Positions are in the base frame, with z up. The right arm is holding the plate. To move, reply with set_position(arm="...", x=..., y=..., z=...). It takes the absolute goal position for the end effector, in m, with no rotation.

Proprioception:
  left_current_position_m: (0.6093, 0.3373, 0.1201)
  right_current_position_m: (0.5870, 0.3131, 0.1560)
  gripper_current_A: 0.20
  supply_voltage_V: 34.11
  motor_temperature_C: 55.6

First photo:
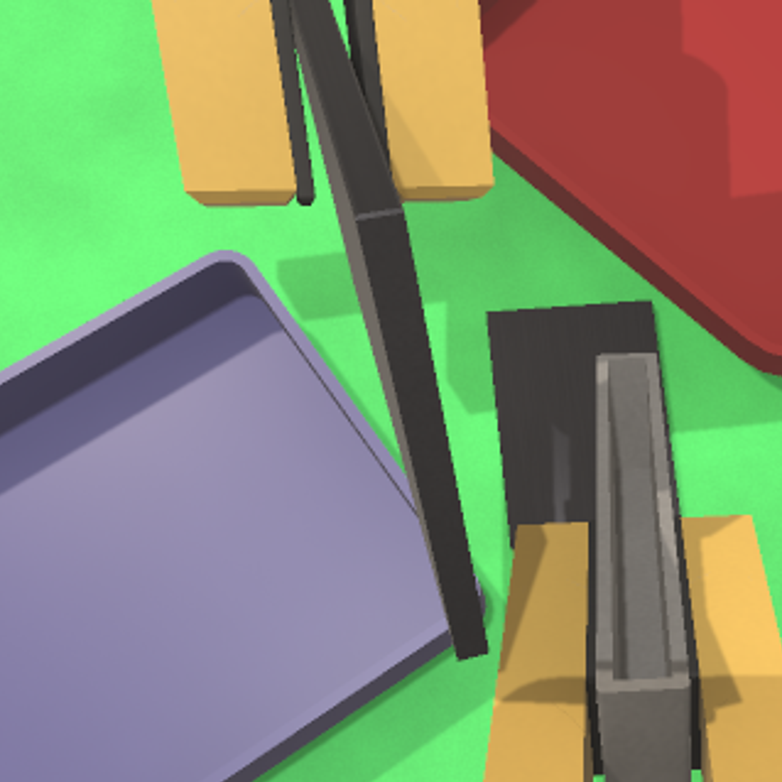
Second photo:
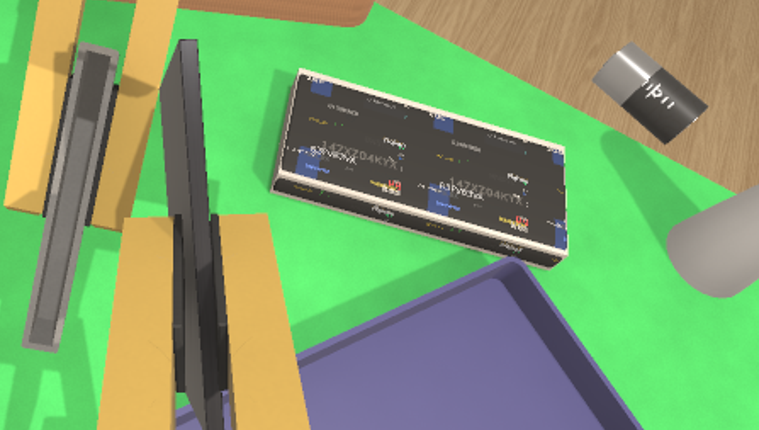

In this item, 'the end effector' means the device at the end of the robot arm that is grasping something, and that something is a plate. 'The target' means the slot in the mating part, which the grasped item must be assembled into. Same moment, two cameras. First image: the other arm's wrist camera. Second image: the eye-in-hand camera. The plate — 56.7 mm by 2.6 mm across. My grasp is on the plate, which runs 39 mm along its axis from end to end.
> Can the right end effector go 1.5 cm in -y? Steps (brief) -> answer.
Now at (0.5870, 0.3131, 0.1560)
Move by (0.0000, -0.0150, 0.0000)
x: 0.5870 + 0.0000 = 0.5870
y: 0.3131 - 0.0150 = 0.2981
z: 0.1560 + 0.0000 = 0.1560
=> set_position(arm="right", x=0.5870, y=0.2981, z=0.1560)

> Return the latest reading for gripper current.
0.20 A
